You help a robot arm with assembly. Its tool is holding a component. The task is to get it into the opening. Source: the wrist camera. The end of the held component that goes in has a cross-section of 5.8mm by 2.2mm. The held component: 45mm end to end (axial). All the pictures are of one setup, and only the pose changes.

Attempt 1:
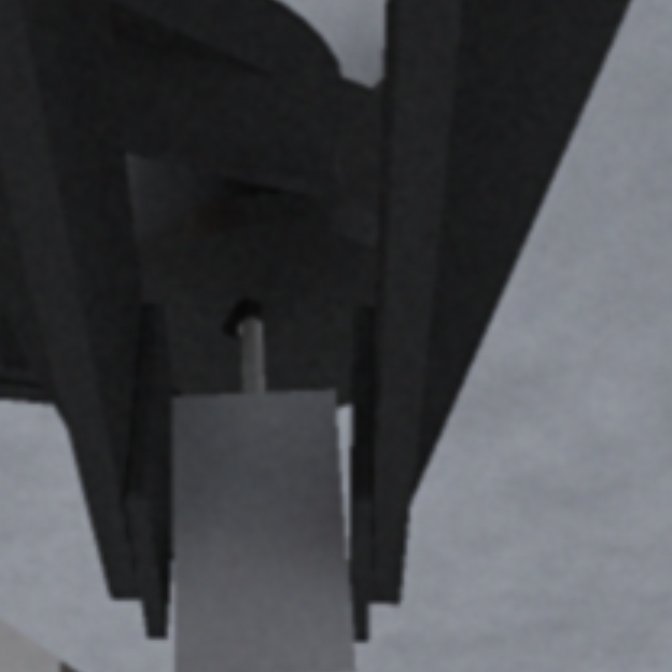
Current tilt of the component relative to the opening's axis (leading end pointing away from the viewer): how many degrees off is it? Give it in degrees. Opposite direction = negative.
-1.0
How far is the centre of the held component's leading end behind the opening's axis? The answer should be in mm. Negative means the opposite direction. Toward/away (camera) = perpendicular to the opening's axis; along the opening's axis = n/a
+2.4
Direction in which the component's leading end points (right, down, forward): [-0.05, -0.85, 0.52]

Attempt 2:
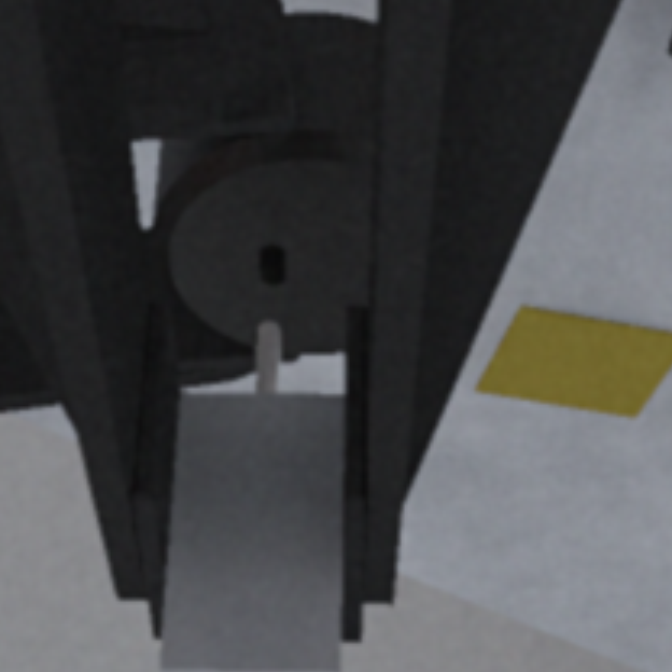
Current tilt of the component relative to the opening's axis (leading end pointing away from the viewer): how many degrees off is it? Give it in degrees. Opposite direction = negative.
0.0
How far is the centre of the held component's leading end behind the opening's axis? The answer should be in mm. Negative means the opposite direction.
0.0
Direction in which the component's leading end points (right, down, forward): [0.02, -0.84, 0.55]

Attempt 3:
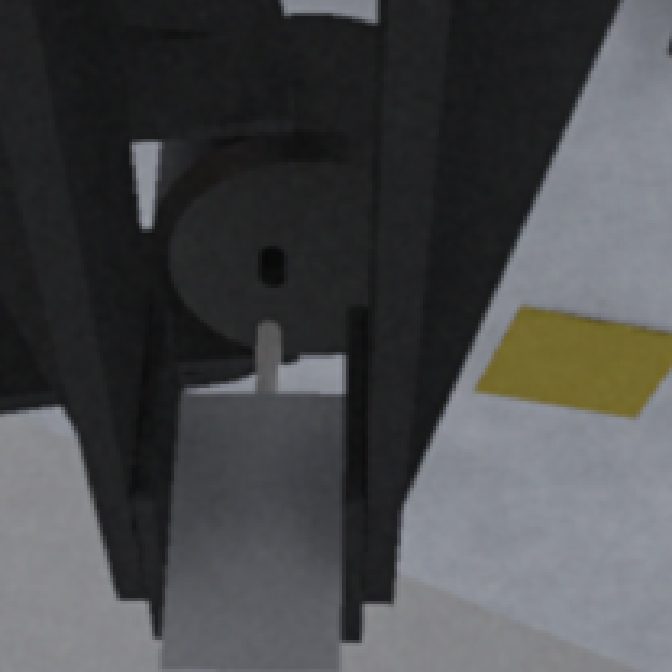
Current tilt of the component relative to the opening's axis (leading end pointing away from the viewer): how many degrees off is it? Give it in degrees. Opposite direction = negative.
0.0
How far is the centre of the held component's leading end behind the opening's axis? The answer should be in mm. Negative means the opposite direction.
0.0
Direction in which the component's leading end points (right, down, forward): [0.02, -0.84, 0.55]

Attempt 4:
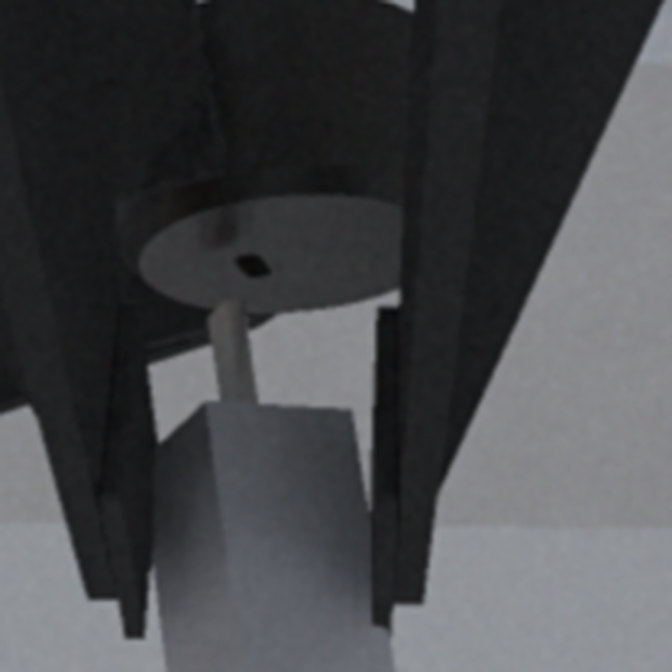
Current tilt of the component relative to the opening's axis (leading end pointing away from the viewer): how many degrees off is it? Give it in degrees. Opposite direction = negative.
+3.7
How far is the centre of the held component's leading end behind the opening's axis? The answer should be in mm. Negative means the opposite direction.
+0.7
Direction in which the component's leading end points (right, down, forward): [-0.15, -0.95, 0.27]

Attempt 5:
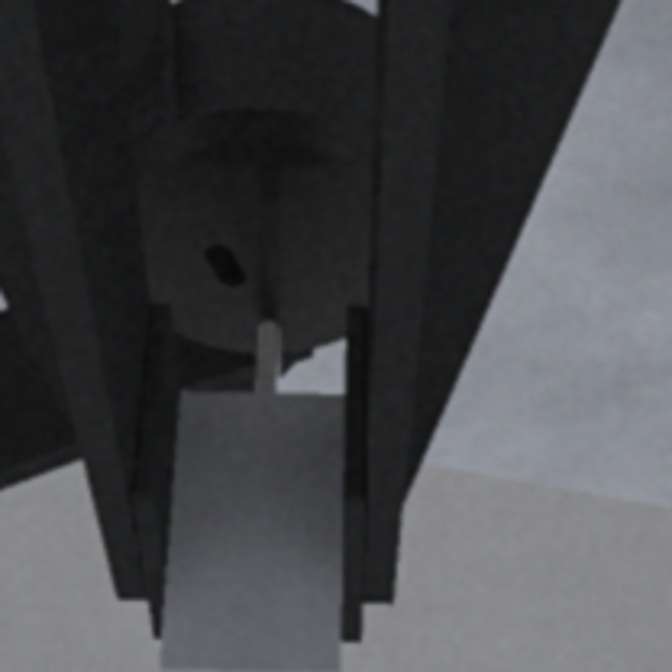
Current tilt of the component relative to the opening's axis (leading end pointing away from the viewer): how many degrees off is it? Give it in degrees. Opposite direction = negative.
0.0
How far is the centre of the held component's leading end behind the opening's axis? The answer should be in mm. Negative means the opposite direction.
+9.0
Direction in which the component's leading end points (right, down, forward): [0.02, -0.84, 0.55]

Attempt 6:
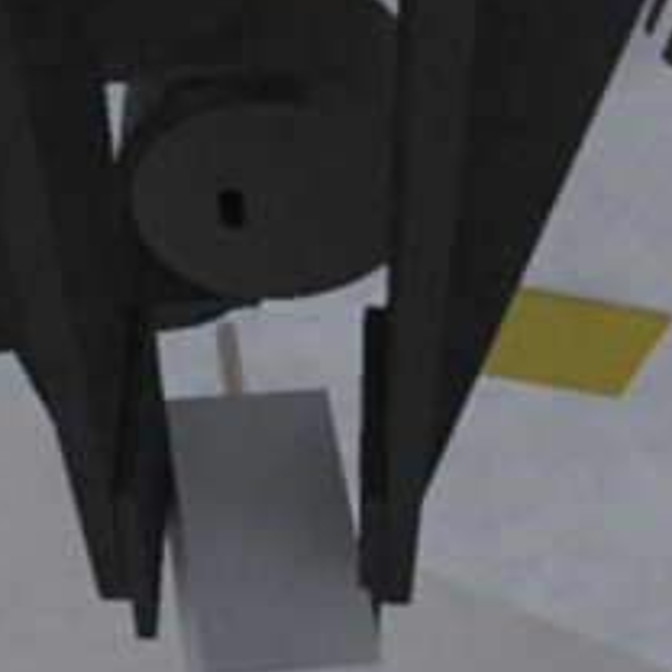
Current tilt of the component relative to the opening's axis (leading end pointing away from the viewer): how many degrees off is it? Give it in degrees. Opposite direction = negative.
-0.1
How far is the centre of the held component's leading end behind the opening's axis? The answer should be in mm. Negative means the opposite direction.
-1.5
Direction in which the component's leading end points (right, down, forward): [-0.16, -0.84, 0.53]

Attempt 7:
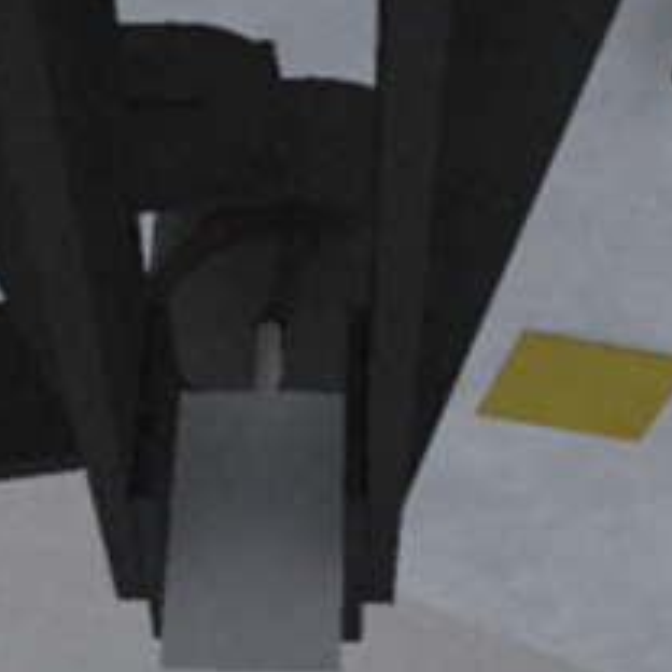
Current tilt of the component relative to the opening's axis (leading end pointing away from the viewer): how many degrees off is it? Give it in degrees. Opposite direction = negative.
0.0
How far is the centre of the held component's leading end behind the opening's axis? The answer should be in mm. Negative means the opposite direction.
+0.1
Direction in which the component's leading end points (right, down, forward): [0.02, -0.84, 0.55]

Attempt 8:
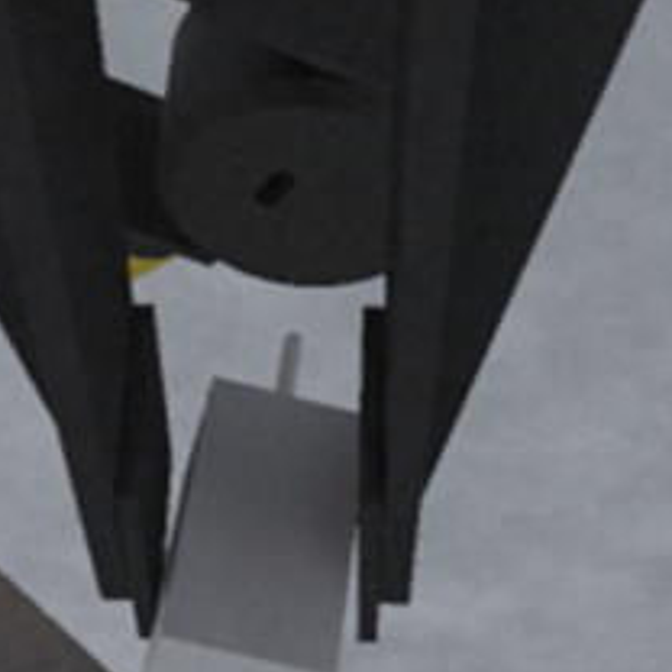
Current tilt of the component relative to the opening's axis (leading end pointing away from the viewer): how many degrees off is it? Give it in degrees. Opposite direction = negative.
+7.9
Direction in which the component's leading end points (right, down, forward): [0.11, -0.79, 0.60]
